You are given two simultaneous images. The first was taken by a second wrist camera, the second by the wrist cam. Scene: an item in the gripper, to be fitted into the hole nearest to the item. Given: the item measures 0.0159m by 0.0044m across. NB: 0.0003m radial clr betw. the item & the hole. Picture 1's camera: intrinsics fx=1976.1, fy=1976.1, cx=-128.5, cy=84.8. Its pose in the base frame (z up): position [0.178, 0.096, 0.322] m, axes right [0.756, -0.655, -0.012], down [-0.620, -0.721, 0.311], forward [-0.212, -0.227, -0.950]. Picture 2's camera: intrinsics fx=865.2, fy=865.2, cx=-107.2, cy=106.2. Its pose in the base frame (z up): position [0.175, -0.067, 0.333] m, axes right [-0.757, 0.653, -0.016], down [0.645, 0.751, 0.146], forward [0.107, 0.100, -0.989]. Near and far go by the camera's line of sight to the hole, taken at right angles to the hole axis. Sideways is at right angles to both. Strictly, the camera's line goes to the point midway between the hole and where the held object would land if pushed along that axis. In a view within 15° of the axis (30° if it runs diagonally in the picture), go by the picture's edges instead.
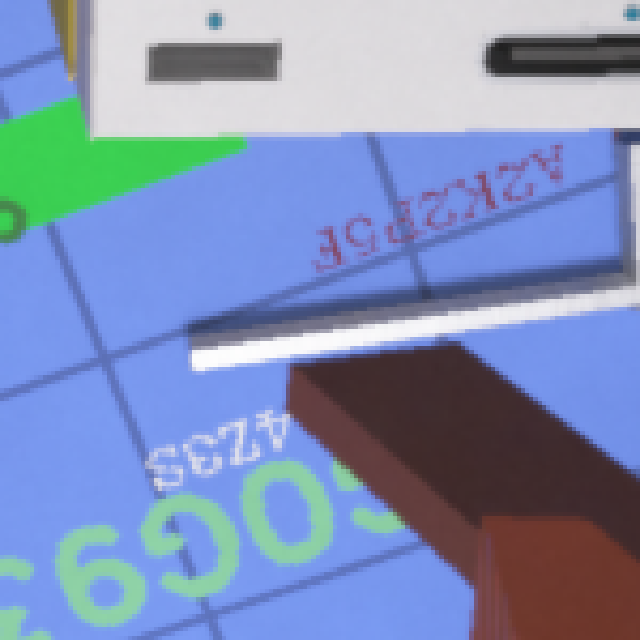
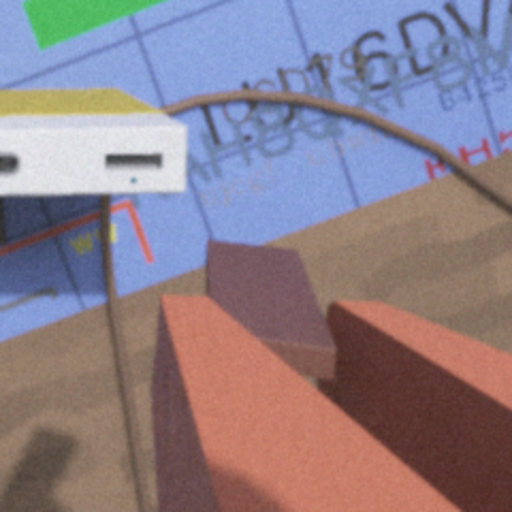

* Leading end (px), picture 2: [250, 255]
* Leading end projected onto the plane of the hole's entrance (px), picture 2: [133, 161]
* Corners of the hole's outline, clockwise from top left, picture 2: [105, 153], [162, 152], [162, 170], [104, 171]
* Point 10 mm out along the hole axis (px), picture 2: [143, 169]
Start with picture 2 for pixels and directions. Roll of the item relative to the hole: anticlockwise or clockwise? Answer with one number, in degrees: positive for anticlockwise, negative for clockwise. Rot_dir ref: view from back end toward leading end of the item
-3
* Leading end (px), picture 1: [370, 374]
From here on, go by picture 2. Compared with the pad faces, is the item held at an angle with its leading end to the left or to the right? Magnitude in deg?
Right, 19°
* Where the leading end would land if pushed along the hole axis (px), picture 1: [213, 64]
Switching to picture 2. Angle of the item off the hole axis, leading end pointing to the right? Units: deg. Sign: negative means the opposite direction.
18
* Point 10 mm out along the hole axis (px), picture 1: [226, 87]
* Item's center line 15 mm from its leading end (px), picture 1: [475, 462]
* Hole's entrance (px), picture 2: [133, 162]
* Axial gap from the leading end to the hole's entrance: 85.4 mm
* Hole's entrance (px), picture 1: [213, 62]
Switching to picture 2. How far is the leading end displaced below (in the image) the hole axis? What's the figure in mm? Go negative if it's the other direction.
-0.2
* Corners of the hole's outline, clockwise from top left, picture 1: [146, 43], [281, 41], [279, 80], [146, 83]
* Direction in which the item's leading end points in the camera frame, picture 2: [0.33, -0.12, 0.94]
